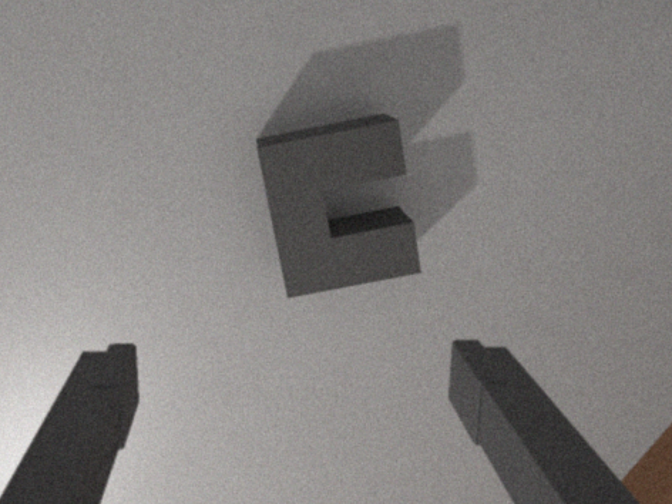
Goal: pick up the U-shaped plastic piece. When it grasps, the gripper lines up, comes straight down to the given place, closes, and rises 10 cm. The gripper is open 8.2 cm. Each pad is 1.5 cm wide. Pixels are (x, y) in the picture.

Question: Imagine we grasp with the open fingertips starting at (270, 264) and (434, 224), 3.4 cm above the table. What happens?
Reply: The fingers miss it, and close on air.
